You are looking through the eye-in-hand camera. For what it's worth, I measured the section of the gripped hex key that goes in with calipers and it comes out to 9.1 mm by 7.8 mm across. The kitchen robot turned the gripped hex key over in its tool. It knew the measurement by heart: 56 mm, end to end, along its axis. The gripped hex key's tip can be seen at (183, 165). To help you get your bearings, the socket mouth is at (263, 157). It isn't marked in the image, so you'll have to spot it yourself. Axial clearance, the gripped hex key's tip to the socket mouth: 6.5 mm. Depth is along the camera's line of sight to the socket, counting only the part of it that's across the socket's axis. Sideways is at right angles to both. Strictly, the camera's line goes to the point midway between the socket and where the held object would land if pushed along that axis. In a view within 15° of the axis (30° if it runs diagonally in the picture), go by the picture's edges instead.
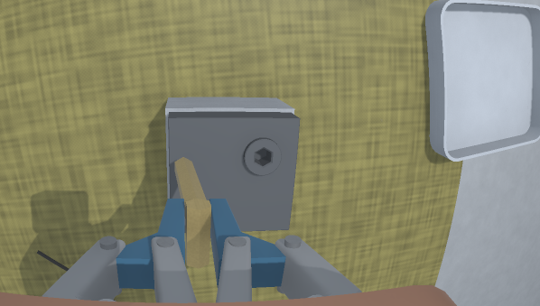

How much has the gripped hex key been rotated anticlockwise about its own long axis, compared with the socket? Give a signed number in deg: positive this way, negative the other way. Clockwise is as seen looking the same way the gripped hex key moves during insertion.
-1
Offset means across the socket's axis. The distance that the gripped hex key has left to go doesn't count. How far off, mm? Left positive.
37.0 mm
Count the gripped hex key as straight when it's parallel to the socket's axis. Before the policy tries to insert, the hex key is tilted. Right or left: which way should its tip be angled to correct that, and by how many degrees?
Right, 5 degrees
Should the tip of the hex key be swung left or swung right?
It should be swung right.
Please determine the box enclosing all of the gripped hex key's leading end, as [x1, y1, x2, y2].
[175, 158, 190, 173]
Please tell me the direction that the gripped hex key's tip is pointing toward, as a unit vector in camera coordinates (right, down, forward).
[-0.09, -0.34, 0.94]
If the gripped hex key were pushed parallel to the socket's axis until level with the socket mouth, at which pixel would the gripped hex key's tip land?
(183, 161)
